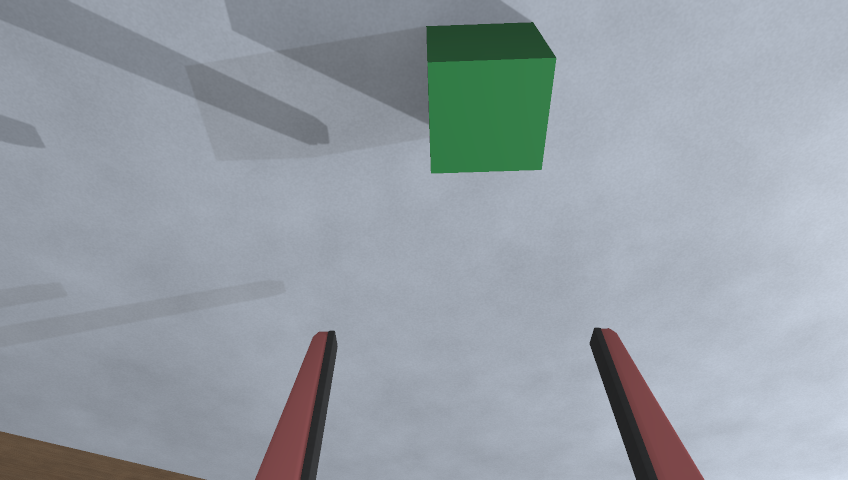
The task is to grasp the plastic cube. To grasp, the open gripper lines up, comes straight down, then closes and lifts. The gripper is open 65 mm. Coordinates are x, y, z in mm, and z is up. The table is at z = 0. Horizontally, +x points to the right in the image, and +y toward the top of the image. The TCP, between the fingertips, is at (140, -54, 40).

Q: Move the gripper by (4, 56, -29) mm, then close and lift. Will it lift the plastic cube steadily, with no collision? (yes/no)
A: yes
